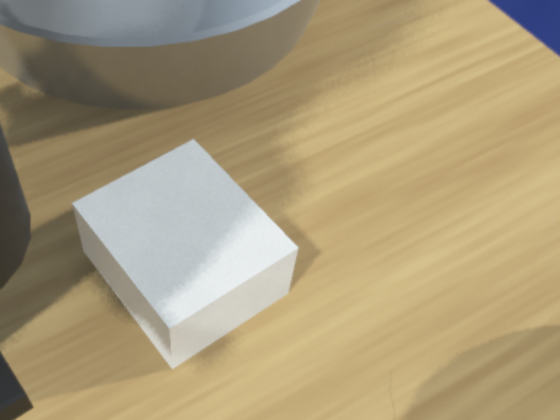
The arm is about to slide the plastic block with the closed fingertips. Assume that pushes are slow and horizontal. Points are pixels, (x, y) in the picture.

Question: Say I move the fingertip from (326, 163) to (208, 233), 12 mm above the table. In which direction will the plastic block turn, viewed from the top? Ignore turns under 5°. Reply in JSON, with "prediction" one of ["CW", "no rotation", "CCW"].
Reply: {"prediction": "no rotation"}

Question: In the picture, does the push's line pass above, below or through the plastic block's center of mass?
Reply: Through it

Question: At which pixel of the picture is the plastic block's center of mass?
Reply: (183, 249)
